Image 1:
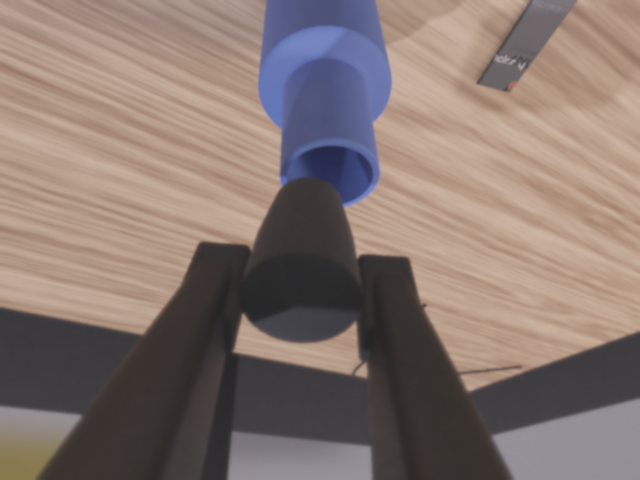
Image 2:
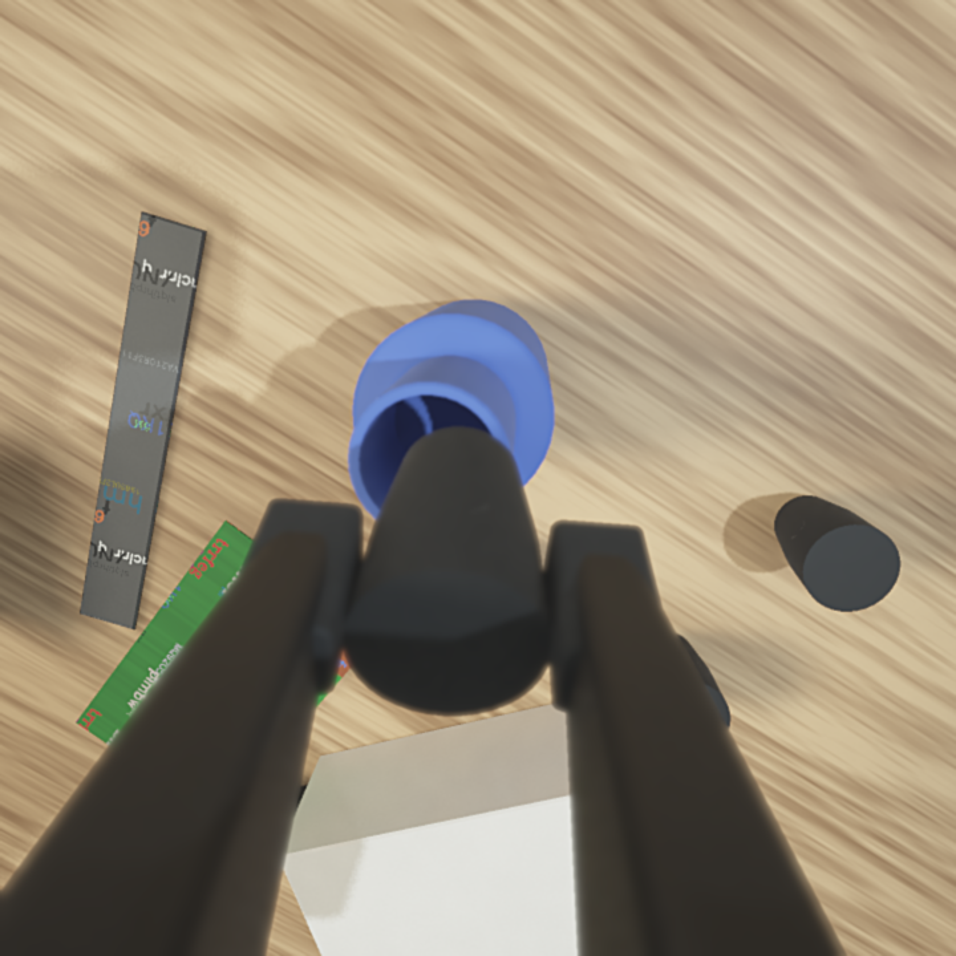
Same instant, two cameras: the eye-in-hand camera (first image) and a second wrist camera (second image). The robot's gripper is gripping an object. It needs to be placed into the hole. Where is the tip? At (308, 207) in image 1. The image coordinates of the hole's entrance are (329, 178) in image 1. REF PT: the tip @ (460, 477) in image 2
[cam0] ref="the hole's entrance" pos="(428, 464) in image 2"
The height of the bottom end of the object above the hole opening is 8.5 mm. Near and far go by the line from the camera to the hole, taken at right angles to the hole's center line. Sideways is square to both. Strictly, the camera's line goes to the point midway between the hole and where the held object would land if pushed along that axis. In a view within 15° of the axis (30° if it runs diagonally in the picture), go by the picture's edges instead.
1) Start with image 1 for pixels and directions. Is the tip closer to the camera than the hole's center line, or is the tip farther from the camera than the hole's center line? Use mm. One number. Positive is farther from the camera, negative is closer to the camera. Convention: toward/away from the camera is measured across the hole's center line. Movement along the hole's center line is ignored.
0.6
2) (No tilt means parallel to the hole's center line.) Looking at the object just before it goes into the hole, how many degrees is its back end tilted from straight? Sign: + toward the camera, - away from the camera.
+18°
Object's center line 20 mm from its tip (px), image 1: (303, 262)
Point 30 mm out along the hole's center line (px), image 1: (336, 287)
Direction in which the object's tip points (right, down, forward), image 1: [0.02, -0.57, 0.82]
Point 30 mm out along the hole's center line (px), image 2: (393, 536)
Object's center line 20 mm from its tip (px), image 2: (452, 577)
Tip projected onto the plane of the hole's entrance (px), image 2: (465, 461)
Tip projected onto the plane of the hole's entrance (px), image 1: (307, 180)
